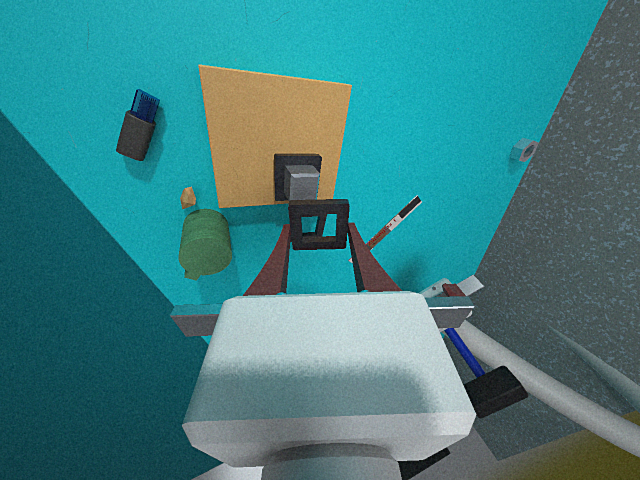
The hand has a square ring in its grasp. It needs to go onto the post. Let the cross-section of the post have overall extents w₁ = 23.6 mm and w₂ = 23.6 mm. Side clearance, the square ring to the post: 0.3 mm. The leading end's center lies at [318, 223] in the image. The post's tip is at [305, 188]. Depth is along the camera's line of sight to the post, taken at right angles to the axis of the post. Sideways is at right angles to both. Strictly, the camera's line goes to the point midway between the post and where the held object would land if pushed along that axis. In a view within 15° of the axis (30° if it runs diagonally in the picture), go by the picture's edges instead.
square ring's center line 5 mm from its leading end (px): [319, 227]
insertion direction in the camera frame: [-0.36, -0.57, 0.74]
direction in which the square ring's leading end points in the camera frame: [-0.03, -0.64, 0.77]
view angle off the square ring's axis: 37°
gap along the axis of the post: 34 mm
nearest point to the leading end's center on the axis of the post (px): [320, 210]
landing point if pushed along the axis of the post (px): [304, 201]

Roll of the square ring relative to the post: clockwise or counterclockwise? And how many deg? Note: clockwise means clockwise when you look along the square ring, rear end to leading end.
8° counterclockwise

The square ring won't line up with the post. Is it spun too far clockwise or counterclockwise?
It's spun 8° too far counterclockwise.

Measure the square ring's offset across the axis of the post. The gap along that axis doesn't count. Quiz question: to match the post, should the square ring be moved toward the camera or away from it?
Toward it

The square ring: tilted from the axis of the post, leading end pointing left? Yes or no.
no
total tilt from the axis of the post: 19°
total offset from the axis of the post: 11 mm
